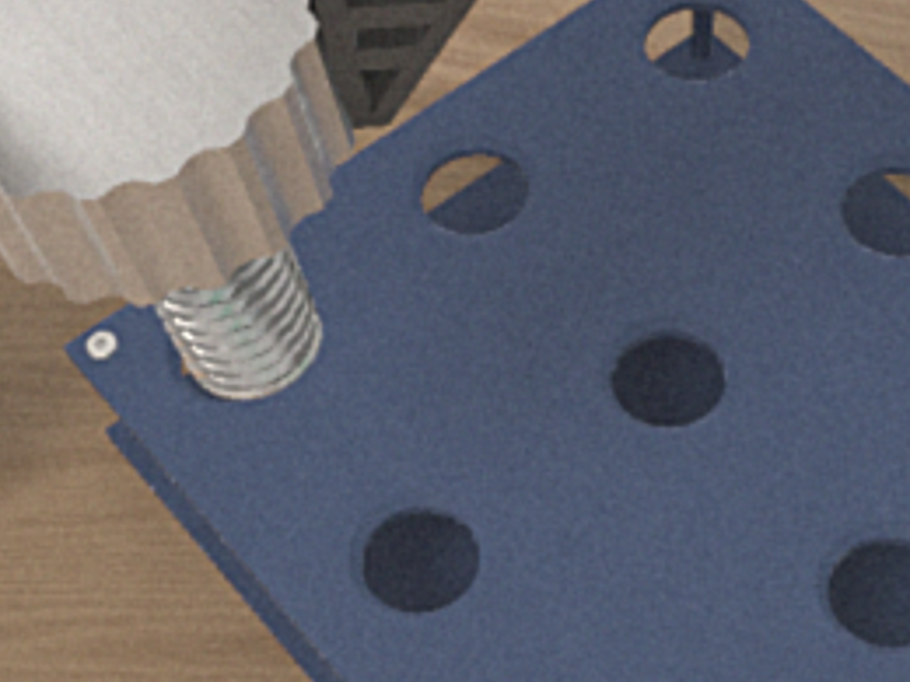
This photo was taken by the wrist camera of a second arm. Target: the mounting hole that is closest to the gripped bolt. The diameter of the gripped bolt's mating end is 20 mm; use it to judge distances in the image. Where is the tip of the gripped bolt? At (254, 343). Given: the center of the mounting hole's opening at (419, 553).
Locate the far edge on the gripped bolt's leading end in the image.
(241, 294)

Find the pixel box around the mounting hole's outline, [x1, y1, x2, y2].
[359, 501, 479, 607]

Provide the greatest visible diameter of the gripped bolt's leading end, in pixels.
130 px

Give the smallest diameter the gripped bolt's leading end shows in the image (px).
102 px

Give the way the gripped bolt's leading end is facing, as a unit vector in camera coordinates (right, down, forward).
[0.15, 0.45, 0.88]

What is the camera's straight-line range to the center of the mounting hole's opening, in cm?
31.4 cm

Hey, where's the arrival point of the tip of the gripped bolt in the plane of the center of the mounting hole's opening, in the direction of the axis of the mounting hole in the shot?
(329, 564)

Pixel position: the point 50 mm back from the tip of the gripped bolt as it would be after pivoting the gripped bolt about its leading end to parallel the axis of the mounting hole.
(171, 94)

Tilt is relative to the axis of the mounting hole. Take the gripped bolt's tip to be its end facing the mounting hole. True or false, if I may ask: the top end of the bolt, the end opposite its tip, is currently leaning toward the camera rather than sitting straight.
False

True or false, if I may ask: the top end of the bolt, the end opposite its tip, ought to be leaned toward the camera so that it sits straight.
True

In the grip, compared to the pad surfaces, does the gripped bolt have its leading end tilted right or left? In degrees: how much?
Right, 5 deg

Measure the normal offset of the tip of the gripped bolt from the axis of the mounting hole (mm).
15.6 mm
